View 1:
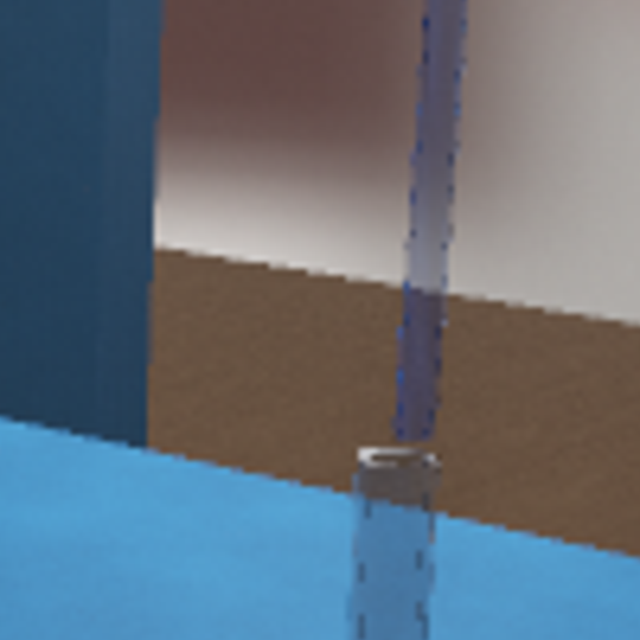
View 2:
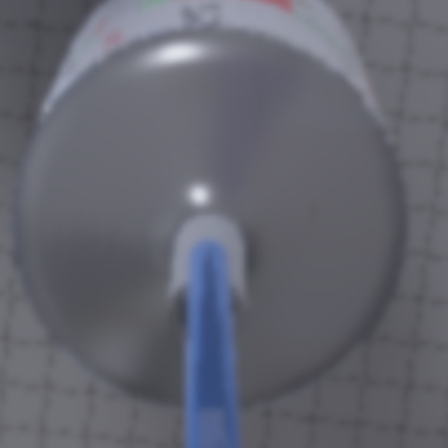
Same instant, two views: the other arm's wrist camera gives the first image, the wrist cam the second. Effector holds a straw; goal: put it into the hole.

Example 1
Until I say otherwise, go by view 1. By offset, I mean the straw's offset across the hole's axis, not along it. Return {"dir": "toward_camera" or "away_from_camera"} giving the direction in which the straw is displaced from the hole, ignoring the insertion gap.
{"dir": "away_from_camera"}
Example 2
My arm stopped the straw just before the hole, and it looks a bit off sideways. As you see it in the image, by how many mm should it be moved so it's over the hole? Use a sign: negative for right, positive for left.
+1.7 mm
